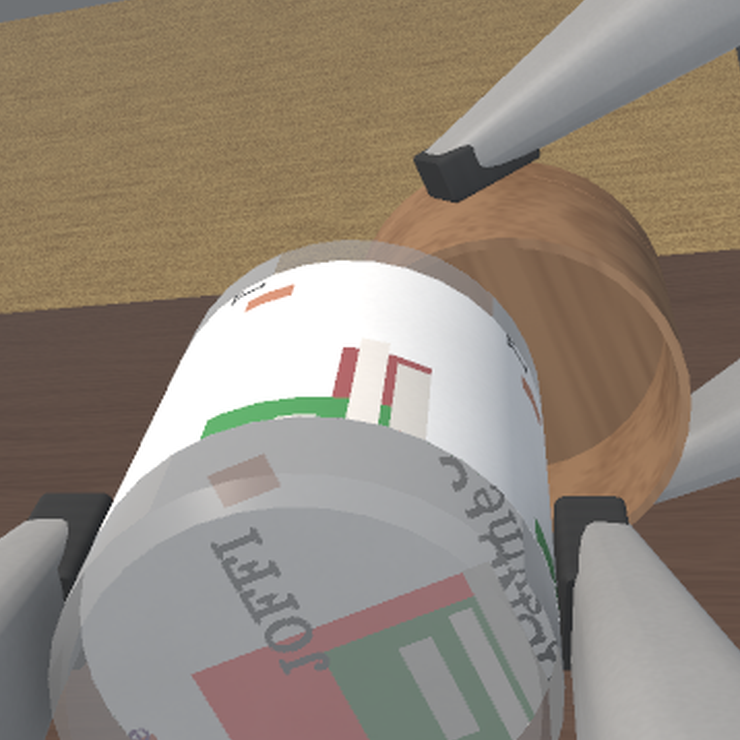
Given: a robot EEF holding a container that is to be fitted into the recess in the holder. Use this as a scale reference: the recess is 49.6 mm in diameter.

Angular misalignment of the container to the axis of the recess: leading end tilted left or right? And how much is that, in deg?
Left, 1 deg

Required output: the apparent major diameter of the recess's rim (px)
343 px

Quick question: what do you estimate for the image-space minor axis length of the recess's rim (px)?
309 px

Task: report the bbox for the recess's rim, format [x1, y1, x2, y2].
[338, 247, 680, 559]

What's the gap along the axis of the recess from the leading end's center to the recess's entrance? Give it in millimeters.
23.7 mm

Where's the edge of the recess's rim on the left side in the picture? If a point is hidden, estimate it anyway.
(338, 389)

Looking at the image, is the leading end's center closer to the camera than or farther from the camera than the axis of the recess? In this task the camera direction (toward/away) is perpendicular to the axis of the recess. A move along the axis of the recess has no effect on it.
Closer

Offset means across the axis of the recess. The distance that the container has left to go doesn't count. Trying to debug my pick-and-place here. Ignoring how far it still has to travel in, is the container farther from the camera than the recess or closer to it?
Closer

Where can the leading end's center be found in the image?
(362, 403)

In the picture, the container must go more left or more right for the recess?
More right

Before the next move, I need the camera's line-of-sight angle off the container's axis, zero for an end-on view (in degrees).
25 deg

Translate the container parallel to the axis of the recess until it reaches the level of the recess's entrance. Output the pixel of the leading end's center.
(379, 334)

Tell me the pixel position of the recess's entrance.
(509, 410)

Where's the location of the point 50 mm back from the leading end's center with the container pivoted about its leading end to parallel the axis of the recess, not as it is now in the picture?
(309, 622)

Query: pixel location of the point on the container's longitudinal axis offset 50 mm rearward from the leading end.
(323, 623)

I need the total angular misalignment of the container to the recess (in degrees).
1 deg
